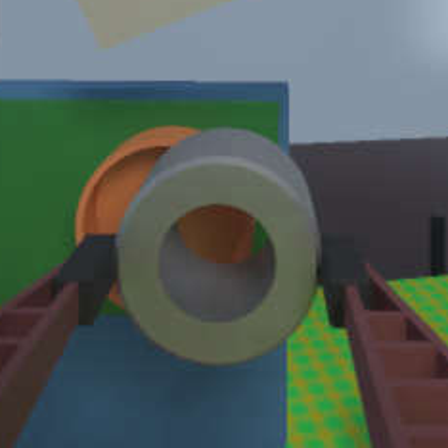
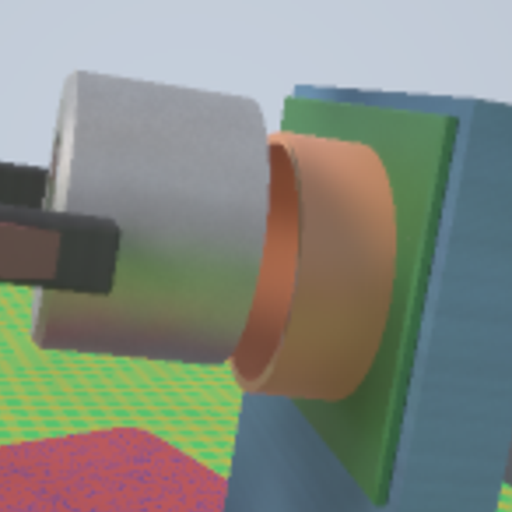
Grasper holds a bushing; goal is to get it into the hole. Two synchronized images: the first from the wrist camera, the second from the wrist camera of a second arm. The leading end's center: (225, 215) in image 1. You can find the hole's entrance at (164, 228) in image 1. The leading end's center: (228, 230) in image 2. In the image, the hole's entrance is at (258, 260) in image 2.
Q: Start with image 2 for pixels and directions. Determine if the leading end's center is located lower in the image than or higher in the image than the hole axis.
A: higher

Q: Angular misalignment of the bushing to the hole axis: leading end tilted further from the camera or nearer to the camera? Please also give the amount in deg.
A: nearer, 0.2°

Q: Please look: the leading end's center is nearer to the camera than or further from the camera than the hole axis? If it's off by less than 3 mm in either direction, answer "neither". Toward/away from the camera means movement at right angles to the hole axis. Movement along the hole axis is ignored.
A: nearer

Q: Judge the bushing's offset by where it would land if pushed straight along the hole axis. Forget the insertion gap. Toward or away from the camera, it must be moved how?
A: Away from the camera

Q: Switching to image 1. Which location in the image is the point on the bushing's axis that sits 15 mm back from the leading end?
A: (220, 242)

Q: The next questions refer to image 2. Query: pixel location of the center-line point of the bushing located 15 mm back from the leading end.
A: (119, 216)

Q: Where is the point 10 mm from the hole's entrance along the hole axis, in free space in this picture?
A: (195, 252)

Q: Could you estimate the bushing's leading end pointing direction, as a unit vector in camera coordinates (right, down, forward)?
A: [0.97, 0.13, 0.19]

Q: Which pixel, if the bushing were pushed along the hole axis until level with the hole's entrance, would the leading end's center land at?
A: (291, 238)

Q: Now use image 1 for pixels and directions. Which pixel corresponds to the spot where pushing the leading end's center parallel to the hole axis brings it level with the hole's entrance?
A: (227, 201)
